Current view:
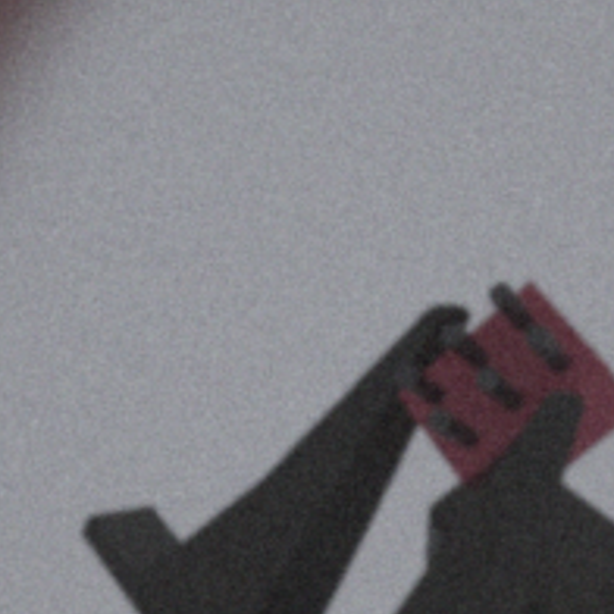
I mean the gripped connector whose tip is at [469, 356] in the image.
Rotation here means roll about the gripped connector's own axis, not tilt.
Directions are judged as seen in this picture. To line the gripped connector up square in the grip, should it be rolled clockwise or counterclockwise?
Counterclockwise
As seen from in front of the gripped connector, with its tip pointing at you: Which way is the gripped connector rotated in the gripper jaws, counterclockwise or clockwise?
Clockwise
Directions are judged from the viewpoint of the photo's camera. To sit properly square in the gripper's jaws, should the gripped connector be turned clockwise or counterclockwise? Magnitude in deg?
Counterclockwise, 11°
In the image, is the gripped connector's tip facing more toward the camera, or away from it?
Toward
